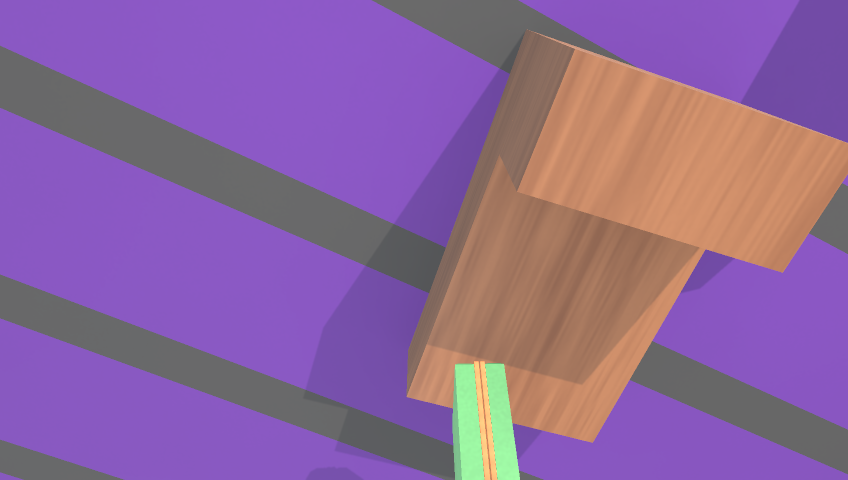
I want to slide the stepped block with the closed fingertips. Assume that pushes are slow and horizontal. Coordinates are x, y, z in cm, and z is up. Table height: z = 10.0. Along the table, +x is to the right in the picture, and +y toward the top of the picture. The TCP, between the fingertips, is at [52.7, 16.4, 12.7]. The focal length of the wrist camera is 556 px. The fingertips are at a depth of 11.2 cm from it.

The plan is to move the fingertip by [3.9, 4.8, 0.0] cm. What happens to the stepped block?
It slides along with almost no turn.
